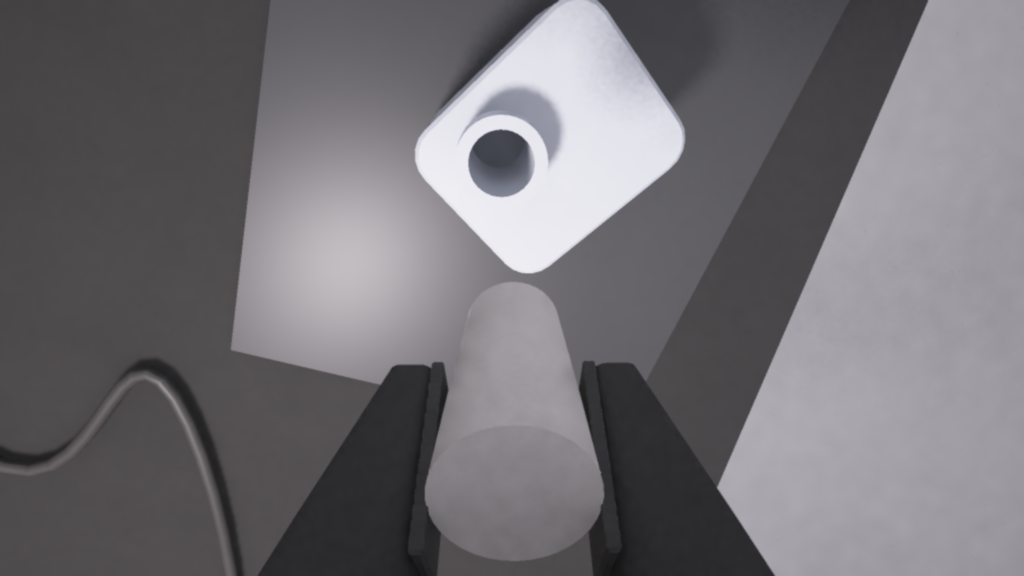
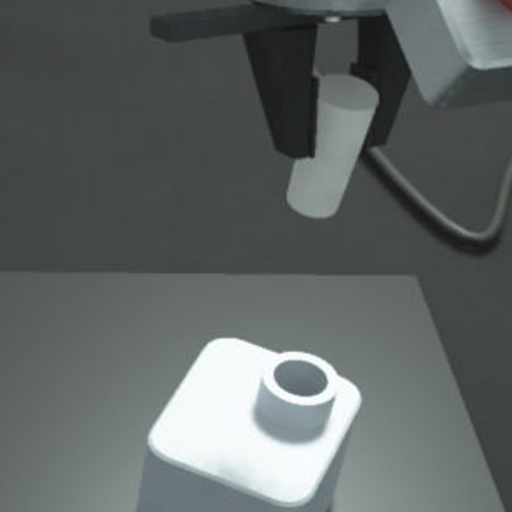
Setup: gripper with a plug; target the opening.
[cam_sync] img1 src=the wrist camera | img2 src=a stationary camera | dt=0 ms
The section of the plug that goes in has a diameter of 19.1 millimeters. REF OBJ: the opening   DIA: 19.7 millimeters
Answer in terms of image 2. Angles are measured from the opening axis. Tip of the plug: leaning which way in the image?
Left
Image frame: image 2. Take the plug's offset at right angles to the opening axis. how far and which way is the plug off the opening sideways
10.4 mm left
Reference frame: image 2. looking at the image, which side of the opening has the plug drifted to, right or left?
left
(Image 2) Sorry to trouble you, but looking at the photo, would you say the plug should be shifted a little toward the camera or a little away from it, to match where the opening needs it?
toward
